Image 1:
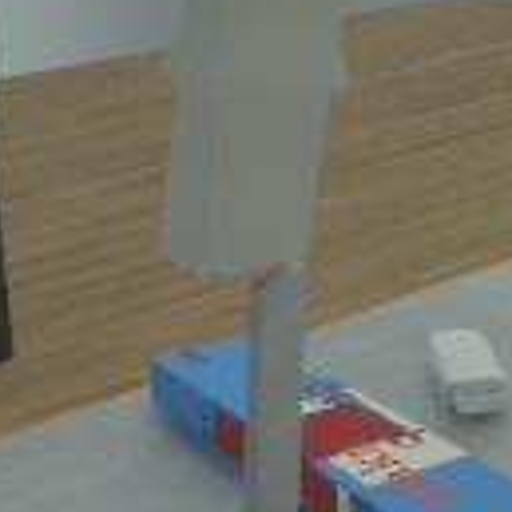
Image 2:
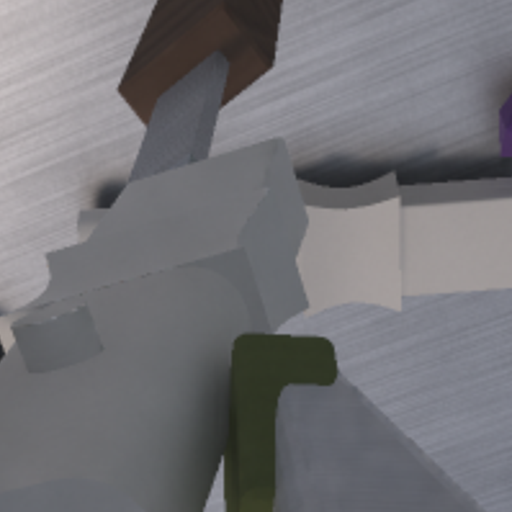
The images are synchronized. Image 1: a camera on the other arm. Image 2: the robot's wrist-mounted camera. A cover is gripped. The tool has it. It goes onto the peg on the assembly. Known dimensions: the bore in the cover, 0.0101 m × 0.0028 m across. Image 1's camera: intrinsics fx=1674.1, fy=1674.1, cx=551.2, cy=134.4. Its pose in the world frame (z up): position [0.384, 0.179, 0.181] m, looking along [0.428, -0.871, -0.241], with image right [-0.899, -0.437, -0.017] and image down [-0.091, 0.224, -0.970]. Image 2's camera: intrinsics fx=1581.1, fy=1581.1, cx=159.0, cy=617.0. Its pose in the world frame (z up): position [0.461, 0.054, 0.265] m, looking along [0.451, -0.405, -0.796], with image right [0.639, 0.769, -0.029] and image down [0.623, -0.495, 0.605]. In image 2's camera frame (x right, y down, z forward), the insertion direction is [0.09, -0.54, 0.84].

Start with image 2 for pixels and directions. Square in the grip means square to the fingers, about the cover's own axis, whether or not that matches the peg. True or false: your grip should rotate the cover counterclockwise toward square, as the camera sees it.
False

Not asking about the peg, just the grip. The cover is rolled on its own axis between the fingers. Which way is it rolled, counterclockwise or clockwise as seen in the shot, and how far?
Counterclockwise, 22°
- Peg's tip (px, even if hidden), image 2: (160, 192)
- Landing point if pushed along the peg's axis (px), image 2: (219, 196)
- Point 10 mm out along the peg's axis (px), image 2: (150, 225)
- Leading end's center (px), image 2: (217, 204)
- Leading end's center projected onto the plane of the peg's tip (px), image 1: (232, 274)
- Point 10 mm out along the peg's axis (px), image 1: (281, 197)
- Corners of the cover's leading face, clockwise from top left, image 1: (156, 251), (265, 236), (307, 261), (197, 279)

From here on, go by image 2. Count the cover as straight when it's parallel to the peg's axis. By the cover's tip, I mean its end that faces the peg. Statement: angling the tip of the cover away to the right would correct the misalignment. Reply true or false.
false

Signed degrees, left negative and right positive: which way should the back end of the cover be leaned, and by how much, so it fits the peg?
+6°
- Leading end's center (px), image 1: (232, 256)
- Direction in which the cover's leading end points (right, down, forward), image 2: [0.18, -0.50, 0.84]

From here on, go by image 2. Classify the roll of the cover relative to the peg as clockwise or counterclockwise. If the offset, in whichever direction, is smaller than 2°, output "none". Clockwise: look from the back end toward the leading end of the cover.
Clockwise

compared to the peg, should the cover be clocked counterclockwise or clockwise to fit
counterclockwise

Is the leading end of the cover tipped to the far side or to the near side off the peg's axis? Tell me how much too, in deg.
1° to the far side
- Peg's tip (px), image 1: (278, 270)
